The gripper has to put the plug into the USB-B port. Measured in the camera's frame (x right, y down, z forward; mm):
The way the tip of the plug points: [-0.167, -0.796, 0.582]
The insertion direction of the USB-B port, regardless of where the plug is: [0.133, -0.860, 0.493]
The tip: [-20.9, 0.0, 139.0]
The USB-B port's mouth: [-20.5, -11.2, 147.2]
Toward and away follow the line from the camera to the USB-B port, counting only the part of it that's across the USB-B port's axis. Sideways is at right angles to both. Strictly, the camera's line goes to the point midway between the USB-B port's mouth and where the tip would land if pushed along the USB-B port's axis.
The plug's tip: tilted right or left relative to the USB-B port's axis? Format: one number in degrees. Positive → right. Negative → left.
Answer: -15
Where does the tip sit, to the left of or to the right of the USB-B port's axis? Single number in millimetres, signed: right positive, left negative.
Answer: 1
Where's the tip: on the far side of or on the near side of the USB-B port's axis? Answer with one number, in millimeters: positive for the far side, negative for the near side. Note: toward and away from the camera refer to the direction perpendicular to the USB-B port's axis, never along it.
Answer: -2
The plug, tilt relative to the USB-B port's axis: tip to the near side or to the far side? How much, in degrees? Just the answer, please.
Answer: Far side, 11°
